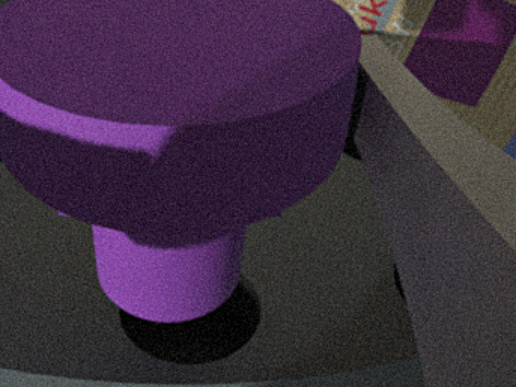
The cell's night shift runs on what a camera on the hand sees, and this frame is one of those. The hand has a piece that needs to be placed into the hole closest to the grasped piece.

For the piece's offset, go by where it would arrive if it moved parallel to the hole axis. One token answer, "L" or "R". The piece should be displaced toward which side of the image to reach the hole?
R
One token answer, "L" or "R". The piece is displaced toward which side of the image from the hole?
L
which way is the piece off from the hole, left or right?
left
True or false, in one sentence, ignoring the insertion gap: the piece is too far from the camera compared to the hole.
False, it is not too far from the camera.
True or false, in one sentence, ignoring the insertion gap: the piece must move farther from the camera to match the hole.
True, it must move farther from the camera.
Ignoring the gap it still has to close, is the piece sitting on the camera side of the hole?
Yes
